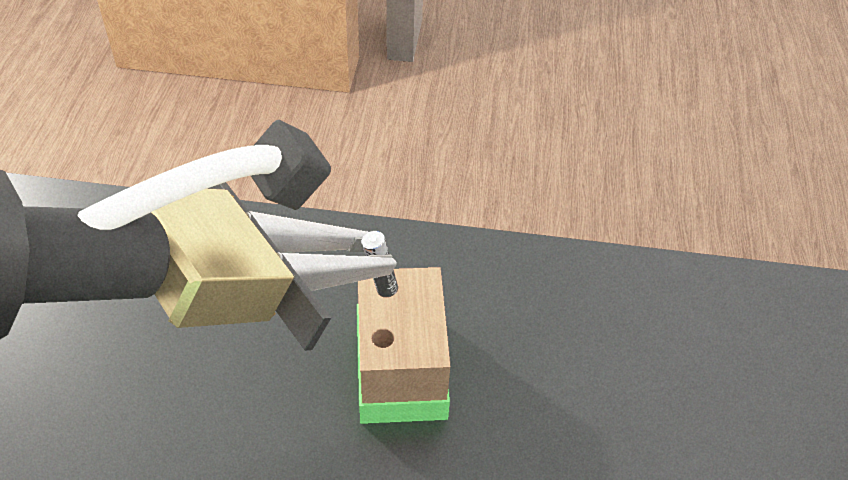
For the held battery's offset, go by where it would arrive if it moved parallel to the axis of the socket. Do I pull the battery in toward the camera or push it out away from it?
Pull it in toward the camera, 12.1 mm.
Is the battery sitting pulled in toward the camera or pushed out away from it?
Pushed out away from the camera, 12.1 mm.
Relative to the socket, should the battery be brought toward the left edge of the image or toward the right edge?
It should be brought toward the left edge.
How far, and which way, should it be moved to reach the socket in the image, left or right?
3.2 mm left
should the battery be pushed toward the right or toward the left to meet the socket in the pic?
toward the left
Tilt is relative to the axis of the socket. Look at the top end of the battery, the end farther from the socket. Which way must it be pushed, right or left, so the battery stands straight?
Right
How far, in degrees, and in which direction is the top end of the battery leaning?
10° to the left
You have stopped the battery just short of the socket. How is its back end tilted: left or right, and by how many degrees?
Left, 10°
